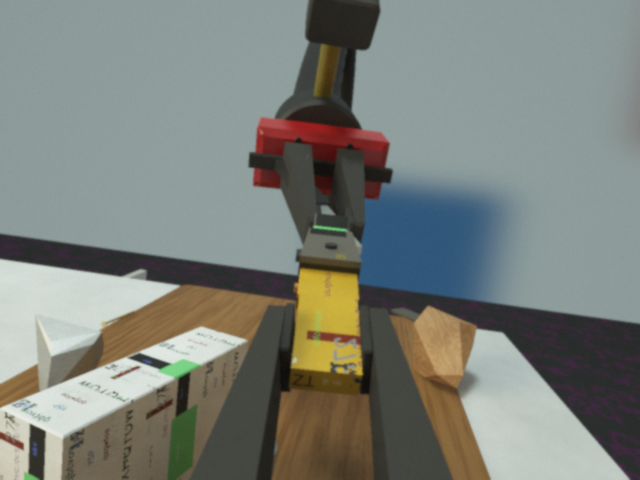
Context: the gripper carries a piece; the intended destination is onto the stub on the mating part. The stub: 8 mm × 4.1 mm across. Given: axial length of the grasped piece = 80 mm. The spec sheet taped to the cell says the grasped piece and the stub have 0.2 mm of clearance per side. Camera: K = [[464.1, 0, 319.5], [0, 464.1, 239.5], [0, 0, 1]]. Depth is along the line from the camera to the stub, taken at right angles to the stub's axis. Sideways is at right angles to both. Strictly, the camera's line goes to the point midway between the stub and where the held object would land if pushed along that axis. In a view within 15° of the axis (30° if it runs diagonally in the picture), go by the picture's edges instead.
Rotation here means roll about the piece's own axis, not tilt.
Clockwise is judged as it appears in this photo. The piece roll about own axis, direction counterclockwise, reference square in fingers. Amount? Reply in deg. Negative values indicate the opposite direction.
-6

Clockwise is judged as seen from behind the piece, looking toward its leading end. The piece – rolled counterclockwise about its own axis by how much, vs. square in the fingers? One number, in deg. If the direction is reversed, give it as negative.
-6

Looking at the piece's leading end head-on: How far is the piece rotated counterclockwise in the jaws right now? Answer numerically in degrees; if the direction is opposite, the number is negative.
6
